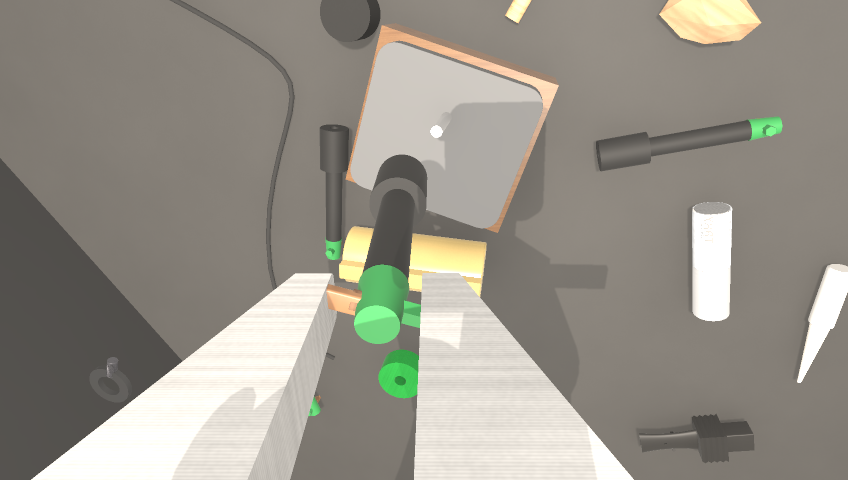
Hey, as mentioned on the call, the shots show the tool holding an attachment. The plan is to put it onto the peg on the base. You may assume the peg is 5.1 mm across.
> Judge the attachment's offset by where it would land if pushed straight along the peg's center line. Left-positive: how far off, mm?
2.1 mm
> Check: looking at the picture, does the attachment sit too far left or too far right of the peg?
Too far left
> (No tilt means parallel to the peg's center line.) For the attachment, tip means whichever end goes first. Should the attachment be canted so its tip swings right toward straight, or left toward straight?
Right
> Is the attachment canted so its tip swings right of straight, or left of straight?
Left
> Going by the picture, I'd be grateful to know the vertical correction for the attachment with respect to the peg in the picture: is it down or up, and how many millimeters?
Up, 2.4 mm
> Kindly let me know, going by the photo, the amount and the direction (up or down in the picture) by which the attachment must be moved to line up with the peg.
Up, 2.4 mm
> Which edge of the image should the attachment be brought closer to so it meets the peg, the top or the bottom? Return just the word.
top
